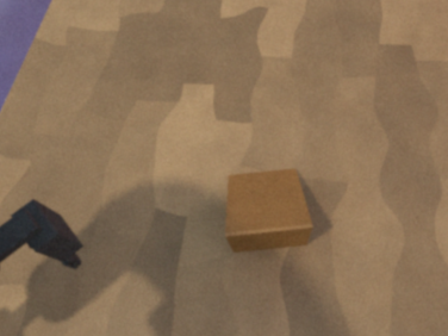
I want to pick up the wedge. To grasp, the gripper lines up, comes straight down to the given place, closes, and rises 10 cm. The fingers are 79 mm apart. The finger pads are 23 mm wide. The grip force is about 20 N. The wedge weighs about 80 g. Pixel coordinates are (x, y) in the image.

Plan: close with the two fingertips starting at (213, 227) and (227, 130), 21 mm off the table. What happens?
A finger hits the wedge on the way in.
